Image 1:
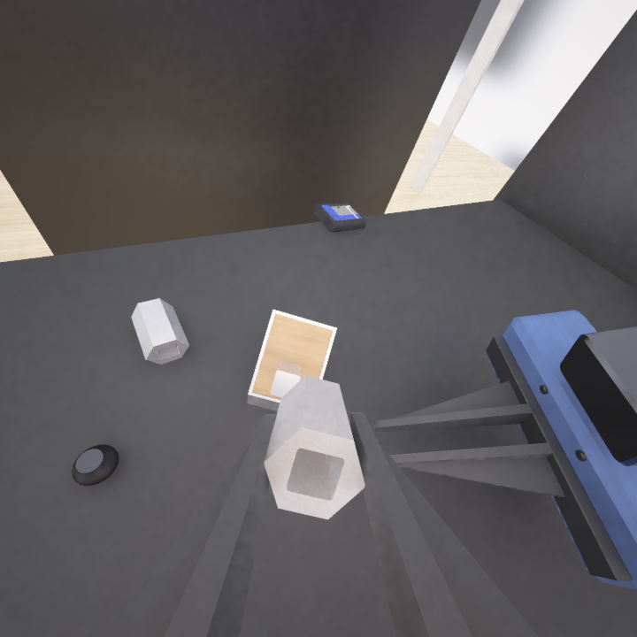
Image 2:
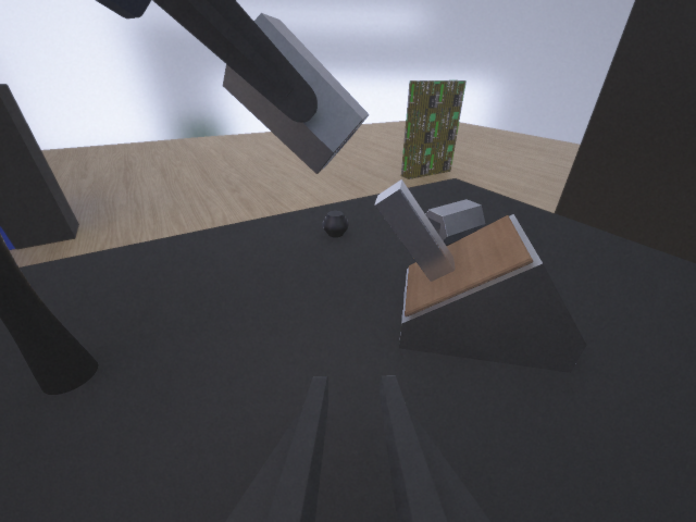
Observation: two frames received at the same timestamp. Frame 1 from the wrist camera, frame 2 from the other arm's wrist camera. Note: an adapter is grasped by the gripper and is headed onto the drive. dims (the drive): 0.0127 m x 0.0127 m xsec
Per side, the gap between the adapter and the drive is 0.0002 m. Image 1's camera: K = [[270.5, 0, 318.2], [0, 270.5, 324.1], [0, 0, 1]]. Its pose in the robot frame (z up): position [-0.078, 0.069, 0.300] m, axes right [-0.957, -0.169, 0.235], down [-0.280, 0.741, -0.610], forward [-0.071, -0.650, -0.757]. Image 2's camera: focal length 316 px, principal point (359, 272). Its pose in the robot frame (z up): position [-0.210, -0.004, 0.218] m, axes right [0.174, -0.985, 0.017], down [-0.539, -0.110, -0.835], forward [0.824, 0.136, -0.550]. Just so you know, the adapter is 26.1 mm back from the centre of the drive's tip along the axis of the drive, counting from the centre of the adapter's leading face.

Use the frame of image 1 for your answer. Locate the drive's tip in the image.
(285, 385)

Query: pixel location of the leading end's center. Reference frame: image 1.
(314, 406)

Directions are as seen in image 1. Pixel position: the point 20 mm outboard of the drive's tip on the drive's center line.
(283, 394)

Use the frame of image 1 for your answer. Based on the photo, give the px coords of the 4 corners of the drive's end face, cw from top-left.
(276, 369), (300, 376), (293, 400), (269, 394)

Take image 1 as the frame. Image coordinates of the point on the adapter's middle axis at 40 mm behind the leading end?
(315, 474)

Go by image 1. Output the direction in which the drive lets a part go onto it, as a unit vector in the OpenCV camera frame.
[-0.08, 0.02, 1.00]

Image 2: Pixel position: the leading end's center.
(343, 144)

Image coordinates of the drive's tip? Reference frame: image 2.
(388, 192)

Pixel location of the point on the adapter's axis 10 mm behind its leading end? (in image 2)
(322, 123)

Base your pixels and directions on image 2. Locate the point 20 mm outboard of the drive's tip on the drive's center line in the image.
(359, 151)

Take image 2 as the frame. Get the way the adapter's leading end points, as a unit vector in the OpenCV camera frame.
[0.73, 0.64, 0.26]

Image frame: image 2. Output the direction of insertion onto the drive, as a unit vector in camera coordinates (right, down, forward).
[0.60, 0.72, 0.35]

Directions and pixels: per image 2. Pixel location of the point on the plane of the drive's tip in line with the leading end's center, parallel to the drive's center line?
(385, 203)

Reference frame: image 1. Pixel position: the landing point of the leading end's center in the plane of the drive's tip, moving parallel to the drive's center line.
(310, 392)

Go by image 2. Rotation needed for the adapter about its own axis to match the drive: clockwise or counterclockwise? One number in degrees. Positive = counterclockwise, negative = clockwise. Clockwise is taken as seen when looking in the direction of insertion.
-1

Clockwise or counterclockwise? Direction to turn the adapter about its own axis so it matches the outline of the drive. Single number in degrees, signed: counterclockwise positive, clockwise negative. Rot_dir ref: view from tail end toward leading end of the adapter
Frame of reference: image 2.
-1

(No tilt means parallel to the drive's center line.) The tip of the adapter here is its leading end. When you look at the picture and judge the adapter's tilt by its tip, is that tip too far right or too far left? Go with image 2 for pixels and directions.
The tip is too far right.

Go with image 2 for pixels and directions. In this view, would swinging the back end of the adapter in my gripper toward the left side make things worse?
Yes

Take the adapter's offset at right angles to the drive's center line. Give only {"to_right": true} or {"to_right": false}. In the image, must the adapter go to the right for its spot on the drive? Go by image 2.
{"to_right": true}

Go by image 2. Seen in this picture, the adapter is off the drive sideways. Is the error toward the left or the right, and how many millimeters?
Toward the left, 3.6 mm

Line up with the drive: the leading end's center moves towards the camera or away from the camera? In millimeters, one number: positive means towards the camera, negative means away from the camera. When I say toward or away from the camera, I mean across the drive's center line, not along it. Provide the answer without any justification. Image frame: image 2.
-13.0

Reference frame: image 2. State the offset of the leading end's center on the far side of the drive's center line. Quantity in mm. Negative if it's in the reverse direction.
-13.0

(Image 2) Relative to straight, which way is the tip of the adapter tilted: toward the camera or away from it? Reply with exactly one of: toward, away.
toward

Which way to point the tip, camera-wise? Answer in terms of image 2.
Away from the camera.
